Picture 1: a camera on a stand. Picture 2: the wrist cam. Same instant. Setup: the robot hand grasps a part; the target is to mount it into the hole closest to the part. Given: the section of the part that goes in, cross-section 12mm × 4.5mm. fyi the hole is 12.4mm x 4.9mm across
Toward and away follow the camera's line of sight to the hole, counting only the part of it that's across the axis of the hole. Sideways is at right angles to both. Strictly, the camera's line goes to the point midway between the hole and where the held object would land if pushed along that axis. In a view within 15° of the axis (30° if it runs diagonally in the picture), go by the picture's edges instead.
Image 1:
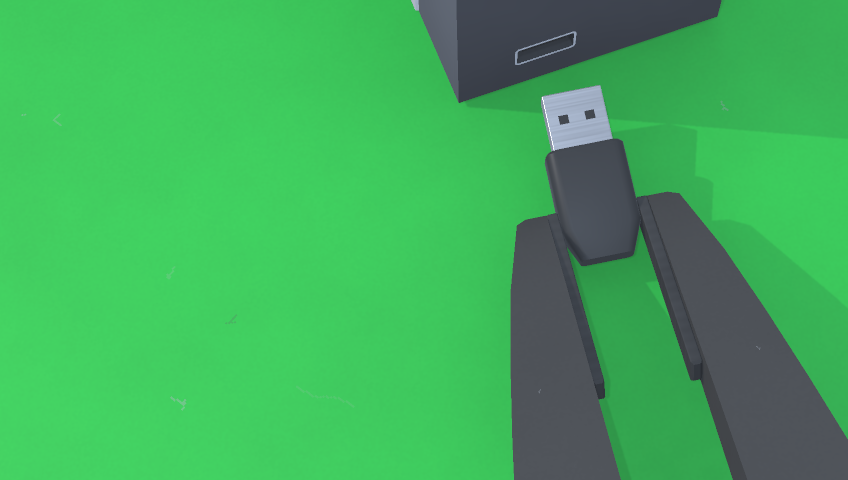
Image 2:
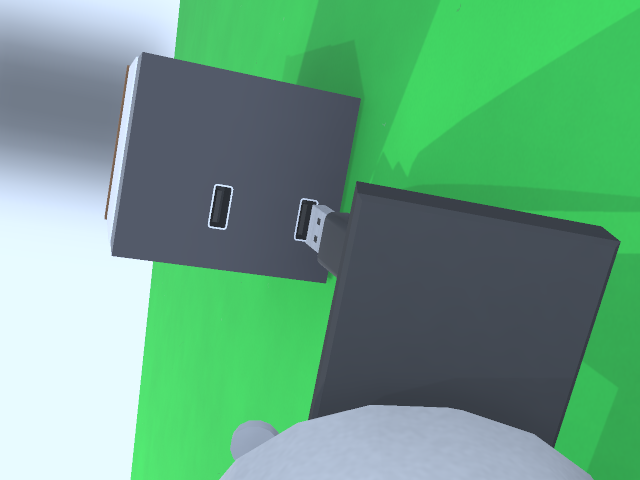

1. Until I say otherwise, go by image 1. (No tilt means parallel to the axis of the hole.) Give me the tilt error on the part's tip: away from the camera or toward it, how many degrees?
Toward the camera, 9°

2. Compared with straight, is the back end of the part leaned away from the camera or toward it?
Away from the camera

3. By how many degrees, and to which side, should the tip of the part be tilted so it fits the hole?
12° to the left
